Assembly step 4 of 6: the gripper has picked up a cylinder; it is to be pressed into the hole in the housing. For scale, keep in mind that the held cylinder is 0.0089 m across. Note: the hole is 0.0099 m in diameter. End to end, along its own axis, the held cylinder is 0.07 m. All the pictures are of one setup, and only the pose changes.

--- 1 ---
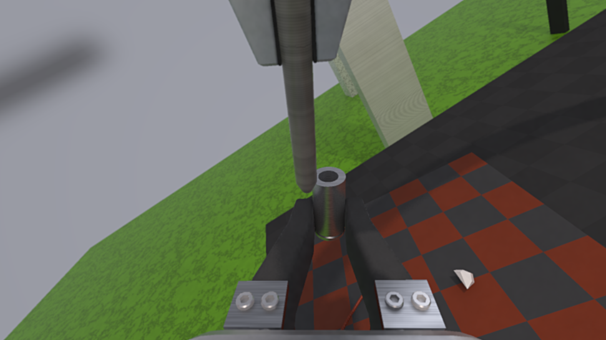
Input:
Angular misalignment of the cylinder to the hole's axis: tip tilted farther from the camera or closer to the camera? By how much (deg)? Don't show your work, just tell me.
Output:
farther, 9 degrees
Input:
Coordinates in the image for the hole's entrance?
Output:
[328, 176]

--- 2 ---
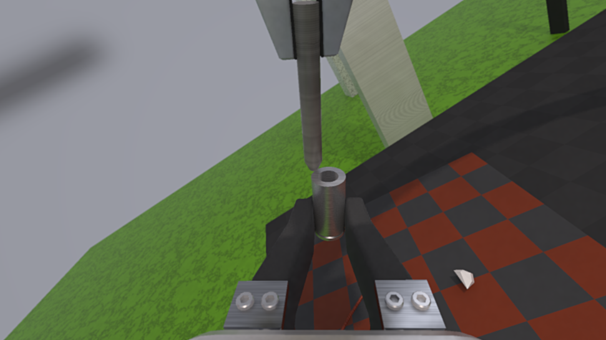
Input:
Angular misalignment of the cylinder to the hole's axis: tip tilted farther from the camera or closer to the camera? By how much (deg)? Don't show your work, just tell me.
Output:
farther, 5 degrees
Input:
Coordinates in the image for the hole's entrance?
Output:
[328, 176]

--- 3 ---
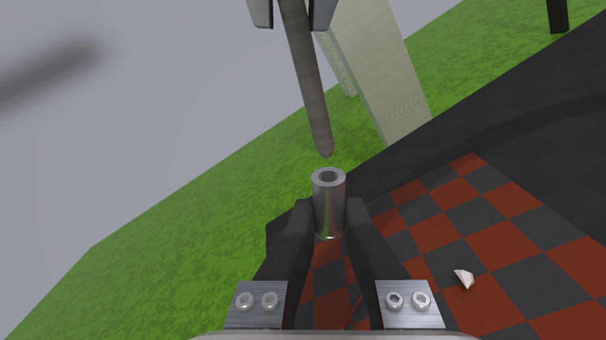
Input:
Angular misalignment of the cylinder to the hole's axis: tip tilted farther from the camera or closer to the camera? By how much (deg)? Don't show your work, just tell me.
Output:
farther, 1 degree
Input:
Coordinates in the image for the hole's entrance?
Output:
[328, 176]

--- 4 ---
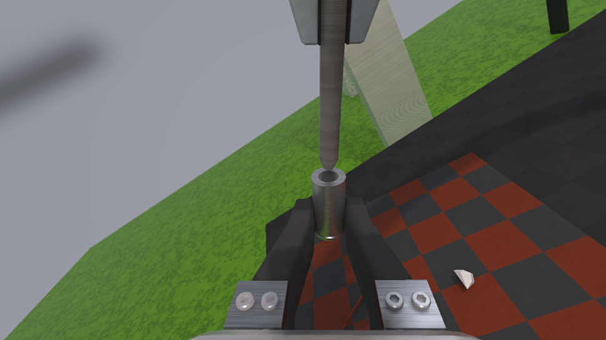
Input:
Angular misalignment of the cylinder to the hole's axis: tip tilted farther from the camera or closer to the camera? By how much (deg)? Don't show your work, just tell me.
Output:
farther, 1 degree
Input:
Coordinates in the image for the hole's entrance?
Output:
[328, 176]

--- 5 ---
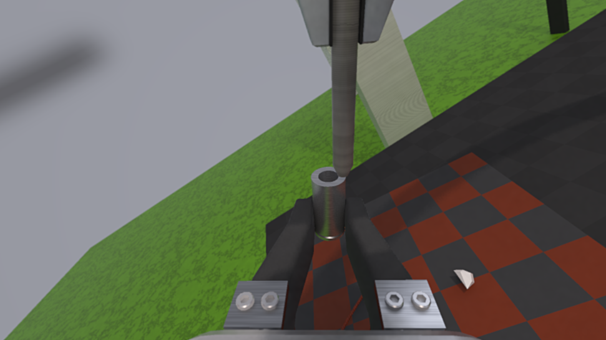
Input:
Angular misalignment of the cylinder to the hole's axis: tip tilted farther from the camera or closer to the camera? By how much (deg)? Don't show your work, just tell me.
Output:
0 degrees
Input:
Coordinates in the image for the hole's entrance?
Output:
[328, 176]

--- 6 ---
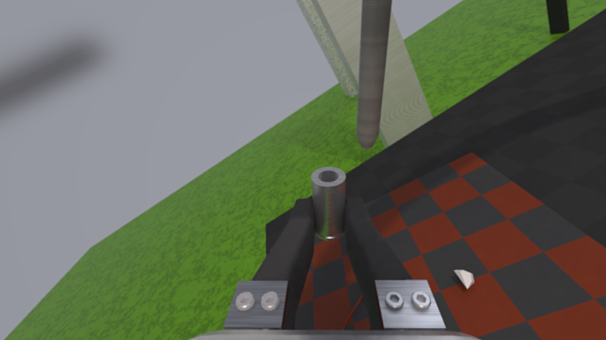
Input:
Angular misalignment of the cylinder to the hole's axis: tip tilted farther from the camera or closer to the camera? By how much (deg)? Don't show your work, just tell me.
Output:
0 degrees
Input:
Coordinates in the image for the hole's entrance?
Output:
[328, 176]

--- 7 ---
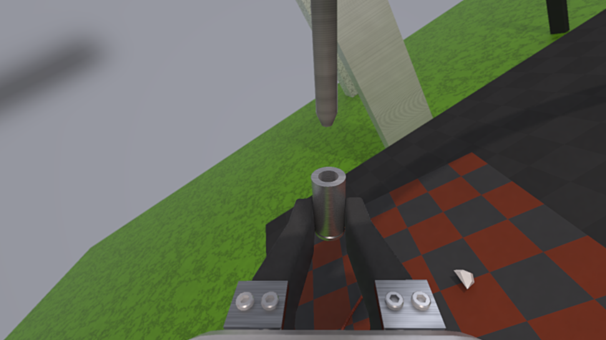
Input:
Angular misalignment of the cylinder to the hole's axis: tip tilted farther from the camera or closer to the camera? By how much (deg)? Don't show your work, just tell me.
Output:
0 degrees
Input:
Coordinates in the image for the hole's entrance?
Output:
[328, 176]

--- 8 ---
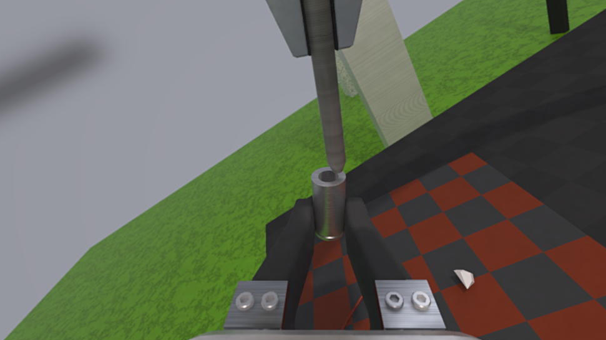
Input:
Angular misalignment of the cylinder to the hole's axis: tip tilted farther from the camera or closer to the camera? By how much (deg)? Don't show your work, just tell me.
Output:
farther, 1 degree
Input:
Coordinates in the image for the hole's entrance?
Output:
[328, 176]
